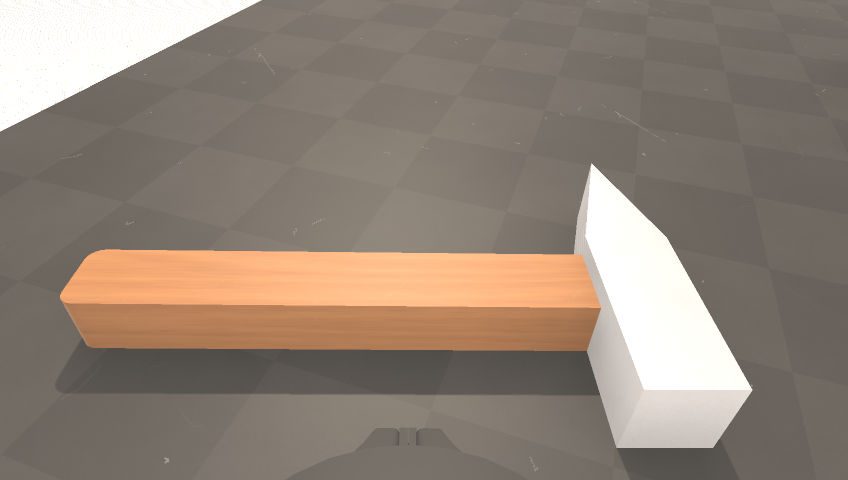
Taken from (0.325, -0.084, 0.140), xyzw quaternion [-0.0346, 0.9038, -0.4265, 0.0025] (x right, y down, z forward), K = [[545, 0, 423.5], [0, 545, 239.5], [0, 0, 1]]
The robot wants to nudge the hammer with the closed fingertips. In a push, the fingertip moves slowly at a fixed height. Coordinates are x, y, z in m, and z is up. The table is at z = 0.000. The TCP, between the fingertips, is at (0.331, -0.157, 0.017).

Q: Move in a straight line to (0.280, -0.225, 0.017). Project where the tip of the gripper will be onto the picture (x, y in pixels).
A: (574, 265)

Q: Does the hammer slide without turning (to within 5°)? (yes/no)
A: no
